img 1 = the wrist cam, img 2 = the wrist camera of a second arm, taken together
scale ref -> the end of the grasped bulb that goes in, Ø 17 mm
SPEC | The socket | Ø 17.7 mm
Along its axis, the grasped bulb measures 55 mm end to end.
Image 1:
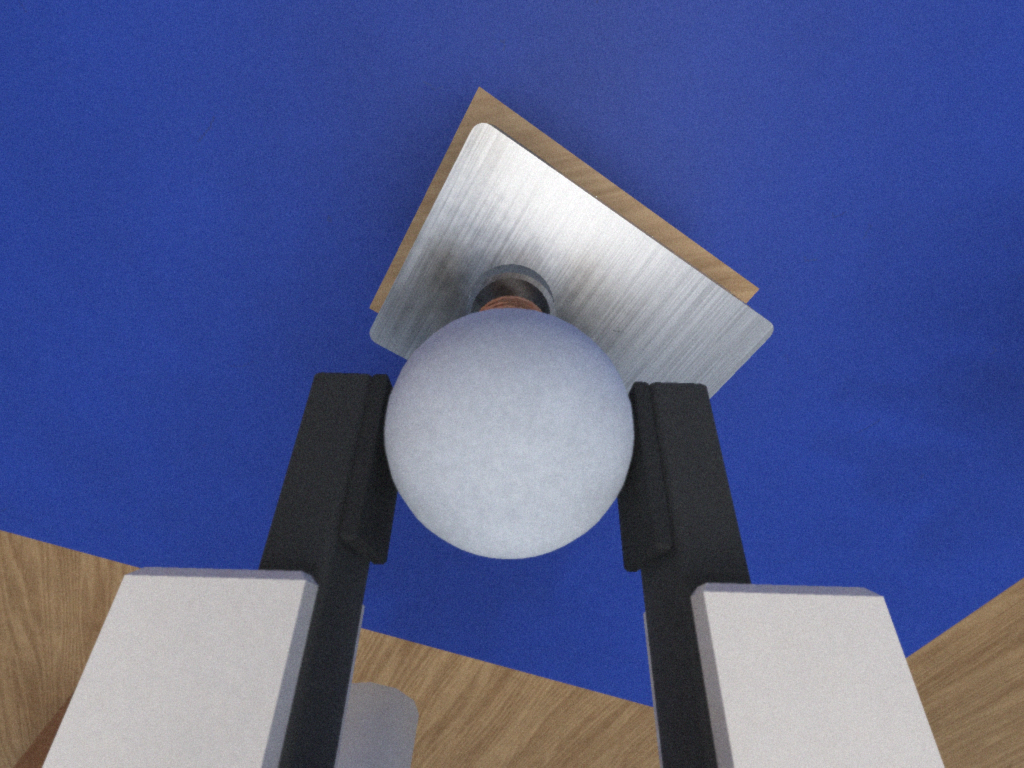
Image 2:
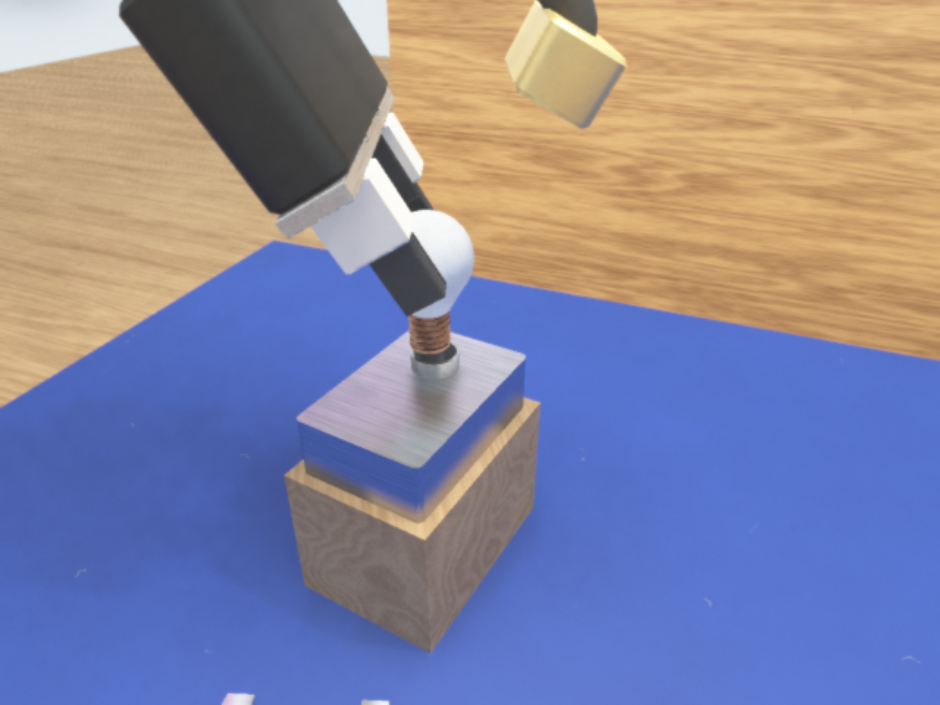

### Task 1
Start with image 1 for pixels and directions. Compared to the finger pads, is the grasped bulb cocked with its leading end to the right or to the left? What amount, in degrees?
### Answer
left, 1 degree
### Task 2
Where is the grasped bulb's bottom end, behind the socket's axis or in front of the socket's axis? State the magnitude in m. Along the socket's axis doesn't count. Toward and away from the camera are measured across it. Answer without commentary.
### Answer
behind, 0.002 m
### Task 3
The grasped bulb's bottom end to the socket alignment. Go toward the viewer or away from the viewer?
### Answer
toward
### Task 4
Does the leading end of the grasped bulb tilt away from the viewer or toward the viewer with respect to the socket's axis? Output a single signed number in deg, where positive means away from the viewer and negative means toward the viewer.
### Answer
0
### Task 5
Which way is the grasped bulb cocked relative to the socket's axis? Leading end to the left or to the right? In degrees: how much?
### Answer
left, 1 degree
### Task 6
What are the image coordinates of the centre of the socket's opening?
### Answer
(510, 317)
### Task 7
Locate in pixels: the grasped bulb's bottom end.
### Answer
(510, 331)
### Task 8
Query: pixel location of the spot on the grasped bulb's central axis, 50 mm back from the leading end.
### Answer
(508, 485)
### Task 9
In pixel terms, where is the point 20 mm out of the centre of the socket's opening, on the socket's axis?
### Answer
(508, 355)
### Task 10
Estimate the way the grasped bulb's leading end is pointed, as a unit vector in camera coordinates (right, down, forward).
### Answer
[0.00, -0.48, 0.88]
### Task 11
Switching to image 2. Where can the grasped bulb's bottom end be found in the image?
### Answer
(430, 343)
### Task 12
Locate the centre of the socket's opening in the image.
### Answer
(435, 351)
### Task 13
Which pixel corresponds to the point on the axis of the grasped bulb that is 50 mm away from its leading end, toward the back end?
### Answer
(425, 228)
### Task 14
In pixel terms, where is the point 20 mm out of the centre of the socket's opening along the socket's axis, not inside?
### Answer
(433, 307)
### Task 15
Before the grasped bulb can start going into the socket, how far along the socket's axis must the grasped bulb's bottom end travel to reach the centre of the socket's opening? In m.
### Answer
0.004 m
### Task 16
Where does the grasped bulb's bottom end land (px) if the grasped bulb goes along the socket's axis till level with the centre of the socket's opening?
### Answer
(430, 351)
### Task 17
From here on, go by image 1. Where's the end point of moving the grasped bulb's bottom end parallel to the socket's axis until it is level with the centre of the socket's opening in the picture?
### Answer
(510, 325)
